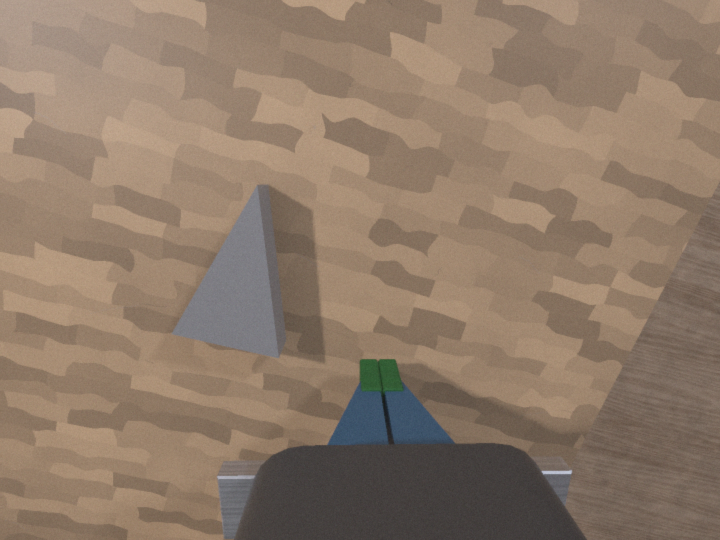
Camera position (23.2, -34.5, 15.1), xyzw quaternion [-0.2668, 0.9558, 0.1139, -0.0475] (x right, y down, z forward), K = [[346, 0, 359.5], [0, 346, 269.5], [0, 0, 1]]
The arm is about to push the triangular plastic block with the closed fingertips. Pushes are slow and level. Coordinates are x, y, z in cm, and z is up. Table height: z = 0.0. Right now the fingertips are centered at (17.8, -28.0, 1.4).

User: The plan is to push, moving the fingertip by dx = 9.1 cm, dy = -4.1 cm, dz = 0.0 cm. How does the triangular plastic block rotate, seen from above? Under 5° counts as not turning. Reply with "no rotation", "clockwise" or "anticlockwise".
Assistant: anticlockwise
